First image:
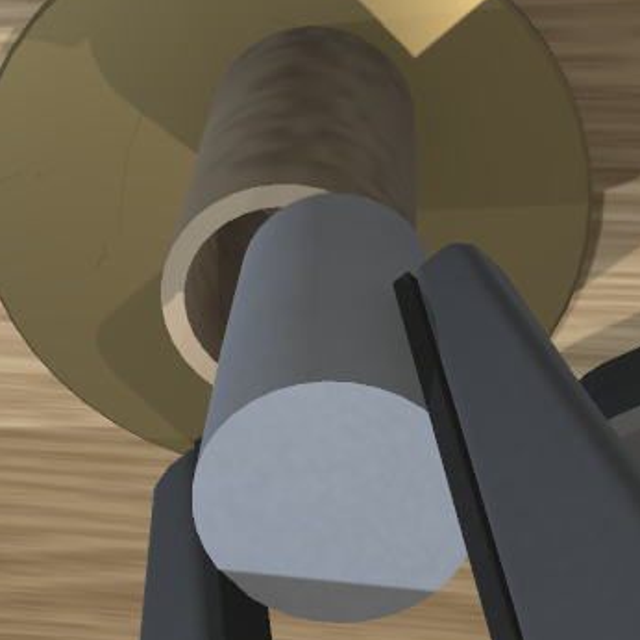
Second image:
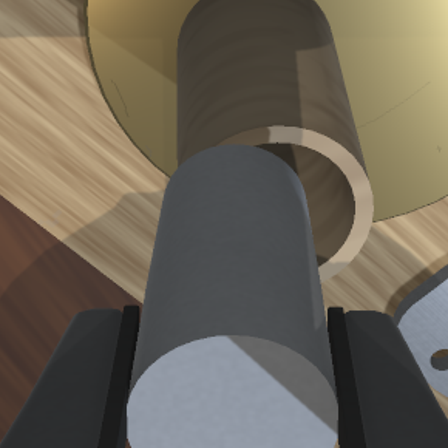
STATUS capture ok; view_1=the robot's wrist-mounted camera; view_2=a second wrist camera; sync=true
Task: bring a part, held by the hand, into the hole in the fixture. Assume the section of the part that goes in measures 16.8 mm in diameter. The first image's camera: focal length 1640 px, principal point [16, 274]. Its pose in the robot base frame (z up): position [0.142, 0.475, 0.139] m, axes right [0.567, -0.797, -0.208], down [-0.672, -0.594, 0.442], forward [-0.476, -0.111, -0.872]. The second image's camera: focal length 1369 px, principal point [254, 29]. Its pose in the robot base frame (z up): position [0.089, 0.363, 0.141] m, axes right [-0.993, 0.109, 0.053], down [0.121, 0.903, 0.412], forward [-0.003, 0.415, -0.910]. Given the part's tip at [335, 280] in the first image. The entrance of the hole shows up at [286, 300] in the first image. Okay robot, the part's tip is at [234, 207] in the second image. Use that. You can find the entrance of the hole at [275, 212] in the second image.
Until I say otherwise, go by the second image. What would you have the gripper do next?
Tilt the part's rear end 3° right, pivoting on its tip. Shift the part 4 mm right and 1 mm away from the camera. Then guide it straight in.
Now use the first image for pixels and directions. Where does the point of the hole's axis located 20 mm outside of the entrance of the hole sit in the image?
[268, 427]
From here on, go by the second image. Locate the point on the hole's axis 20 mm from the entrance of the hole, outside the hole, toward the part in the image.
[290, 327]
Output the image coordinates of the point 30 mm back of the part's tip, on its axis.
[232, 392]
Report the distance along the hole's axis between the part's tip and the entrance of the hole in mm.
0 mm
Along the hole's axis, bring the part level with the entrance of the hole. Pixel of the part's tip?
[234, 204]
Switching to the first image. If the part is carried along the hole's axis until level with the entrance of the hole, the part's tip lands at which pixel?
[335, 277]
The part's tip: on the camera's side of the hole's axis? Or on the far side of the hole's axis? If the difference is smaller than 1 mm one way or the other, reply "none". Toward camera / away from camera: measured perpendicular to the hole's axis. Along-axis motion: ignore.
Camera's side
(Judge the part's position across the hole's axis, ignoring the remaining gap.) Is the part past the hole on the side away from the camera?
No
